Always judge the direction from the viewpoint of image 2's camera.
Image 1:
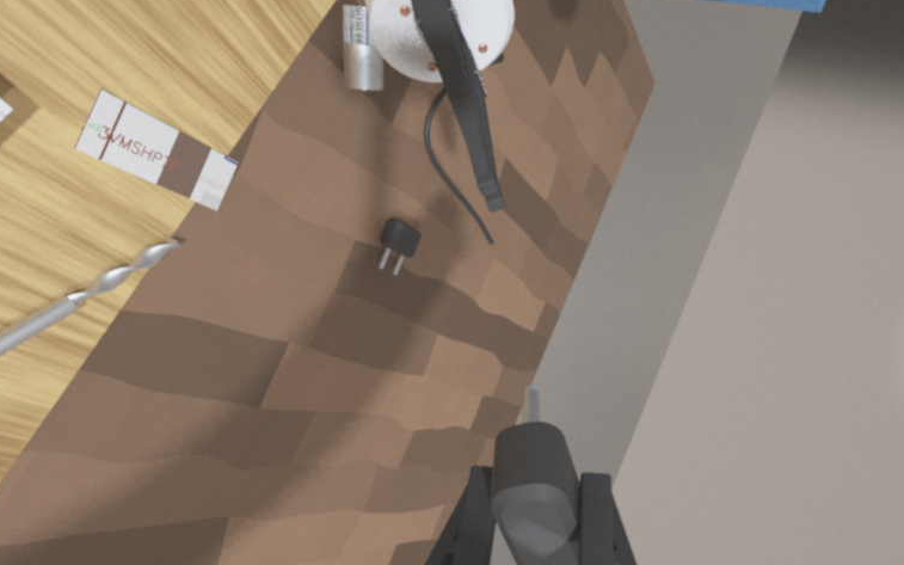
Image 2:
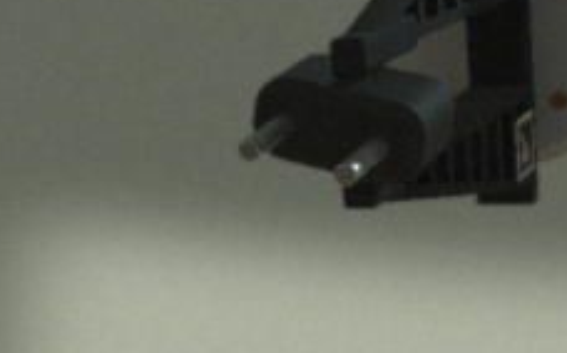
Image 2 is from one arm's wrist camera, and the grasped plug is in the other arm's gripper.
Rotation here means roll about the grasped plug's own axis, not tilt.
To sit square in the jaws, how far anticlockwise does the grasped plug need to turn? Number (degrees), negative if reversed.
+16
